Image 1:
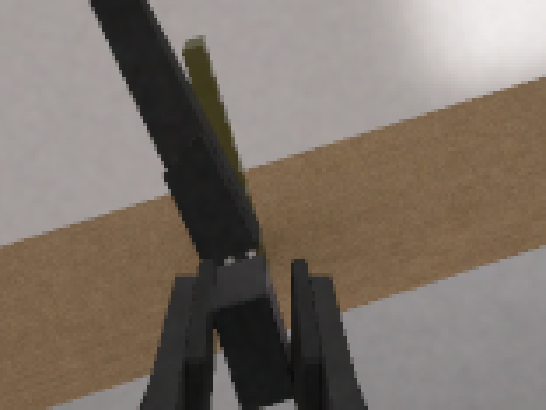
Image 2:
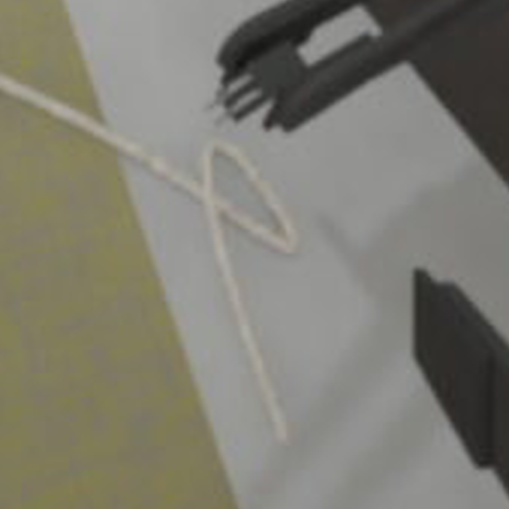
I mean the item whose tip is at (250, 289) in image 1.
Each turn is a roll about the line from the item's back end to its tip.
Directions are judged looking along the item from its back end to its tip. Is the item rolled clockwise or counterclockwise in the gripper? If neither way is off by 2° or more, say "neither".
counterclockwise

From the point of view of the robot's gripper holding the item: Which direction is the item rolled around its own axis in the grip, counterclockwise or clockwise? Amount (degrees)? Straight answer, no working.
counterclockwise, 16.4°
